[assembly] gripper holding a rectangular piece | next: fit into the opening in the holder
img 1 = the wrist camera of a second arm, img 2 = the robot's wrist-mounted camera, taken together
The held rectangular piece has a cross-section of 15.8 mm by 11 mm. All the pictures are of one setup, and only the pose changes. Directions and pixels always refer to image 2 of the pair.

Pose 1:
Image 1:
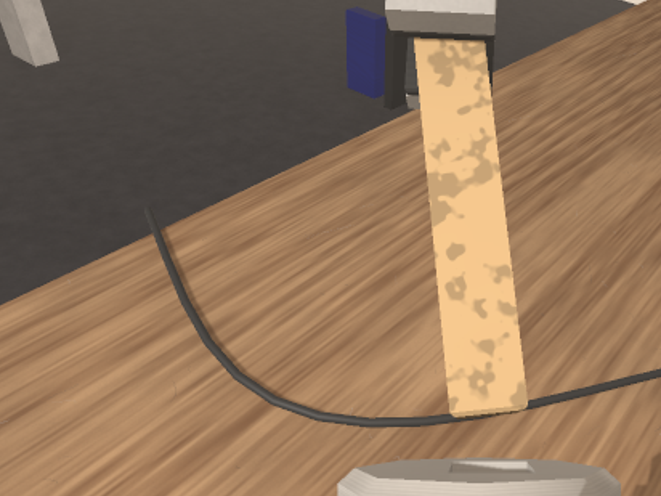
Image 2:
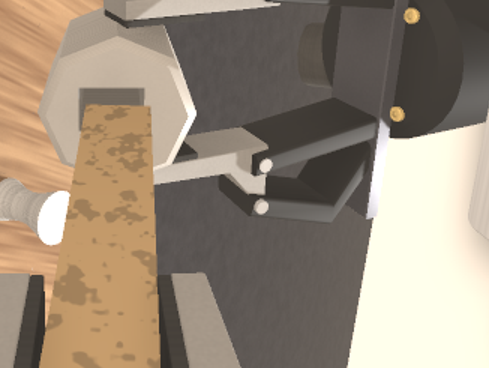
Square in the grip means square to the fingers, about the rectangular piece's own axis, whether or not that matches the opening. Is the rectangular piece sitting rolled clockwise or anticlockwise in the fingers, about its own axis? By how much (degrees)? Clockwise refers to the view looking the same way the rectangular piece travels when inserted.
0°
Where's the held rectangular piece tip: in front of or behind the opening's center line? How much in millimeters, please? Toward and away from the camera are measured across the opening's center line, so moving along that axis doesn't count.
behind, 0.4 mm
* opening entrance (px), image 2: (111, 109)
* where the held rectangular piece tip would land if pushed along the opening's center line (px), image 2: (117, 111)

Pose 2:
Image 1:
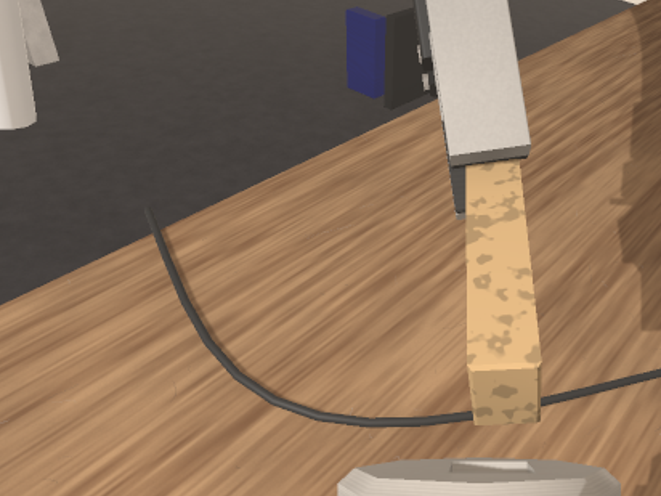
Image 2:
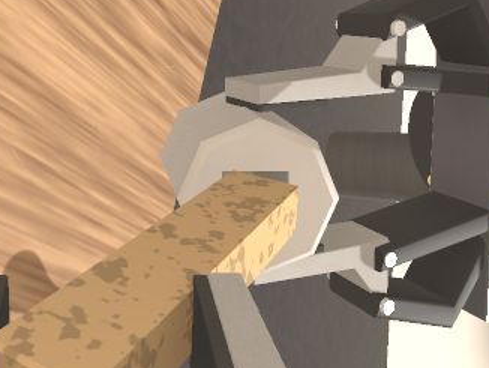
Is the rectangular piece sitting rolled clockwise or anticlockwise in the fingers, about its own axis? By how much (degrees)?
clockwise, 3°
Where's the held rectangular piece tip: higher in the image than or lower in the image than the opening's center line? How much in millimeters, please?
higher, 2.4 mm
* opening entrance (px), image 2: (254, 194)
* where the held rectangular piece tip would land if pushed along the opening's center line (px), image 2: (252, 185)

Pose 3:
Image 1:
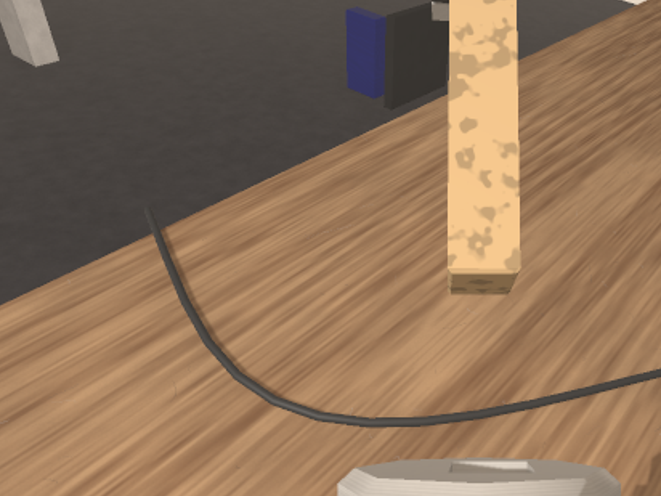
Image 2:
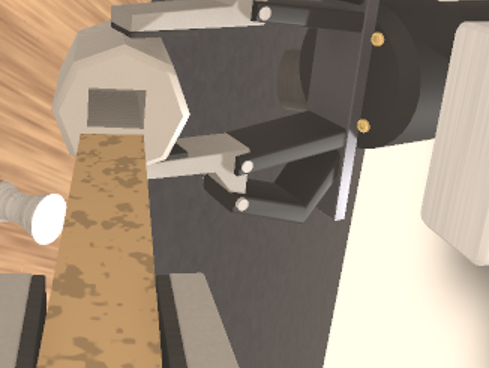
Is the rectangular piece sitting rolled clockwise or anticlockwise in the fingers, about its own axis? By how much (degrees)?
0°
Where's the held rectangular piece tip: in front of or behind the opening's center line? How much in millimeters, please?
behind, 1.2 mm
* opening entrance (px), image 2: (116, 108)
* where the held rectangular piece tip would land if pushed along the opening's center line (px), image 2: (109, 112)

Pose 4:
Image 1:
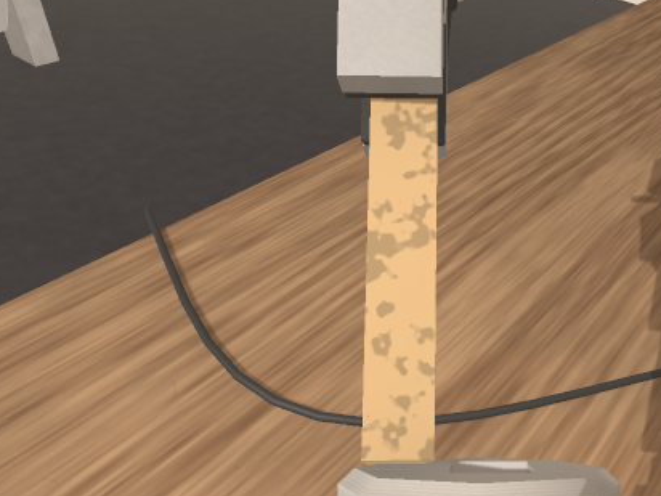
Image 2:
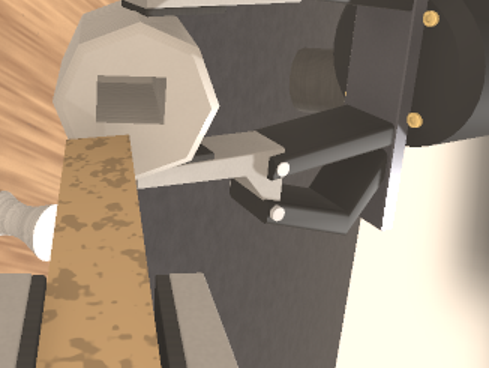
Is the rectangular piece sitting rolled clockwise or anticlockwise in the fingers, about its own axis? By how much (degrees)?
anticlockwise, 5°
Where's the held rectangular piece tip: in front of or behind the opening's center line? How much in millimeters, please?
behind, 14.1 mm
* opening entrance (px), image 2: (131, 100)
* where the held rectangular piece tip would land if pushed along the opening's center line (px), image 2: (99, 155)
